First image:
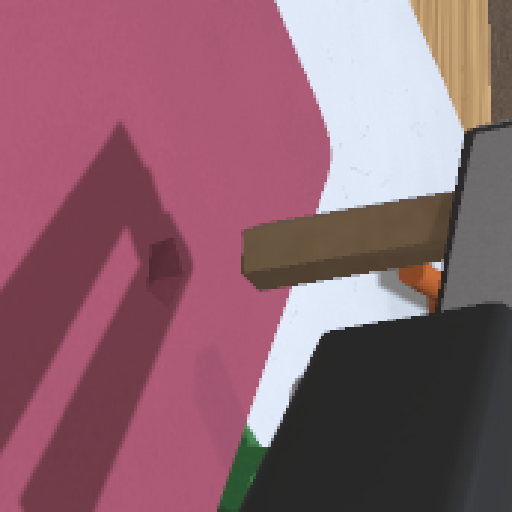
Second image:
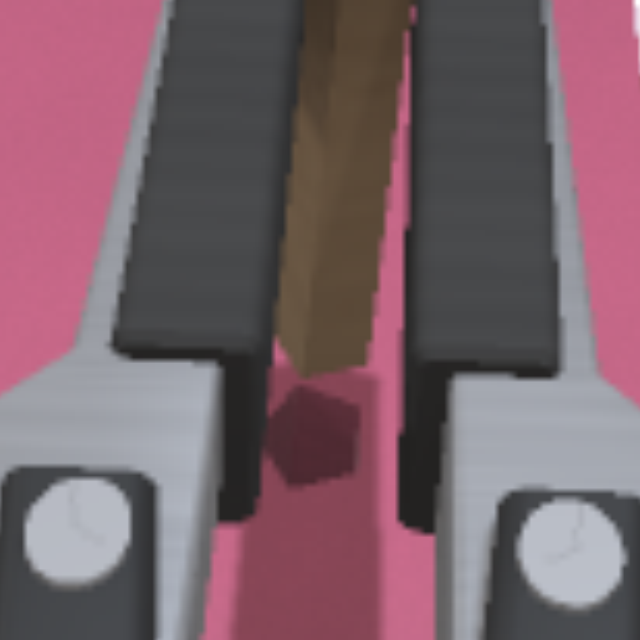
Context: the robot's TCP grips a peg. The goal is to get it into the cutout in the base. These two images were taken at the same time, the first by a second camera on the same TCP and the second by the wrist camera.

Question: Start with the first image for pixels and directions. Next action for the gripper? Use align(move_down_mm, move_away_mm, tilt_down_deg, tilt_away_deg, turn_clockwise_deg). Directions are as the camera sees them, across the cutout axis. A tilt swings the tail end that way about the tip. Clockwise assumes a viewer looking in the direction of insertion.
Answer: align(0.0, 0.0, 0, 0, 0)
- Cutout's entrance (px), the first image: (164, 270)
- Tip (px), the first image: (254, 255)
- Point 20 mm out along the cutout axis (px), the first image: (316, 245)
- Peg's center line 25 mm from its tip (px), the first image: (447, 223)
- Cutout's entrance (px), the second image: (312, 436)
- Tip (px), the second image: (323, 332)
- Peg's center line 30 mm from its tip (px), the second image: (354, 30)
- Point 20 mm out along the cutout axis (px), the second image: (331, 255)
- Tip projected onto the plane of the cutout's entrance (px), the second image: (312, 436)
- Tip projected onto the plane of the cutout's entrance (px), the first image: (164, 270)
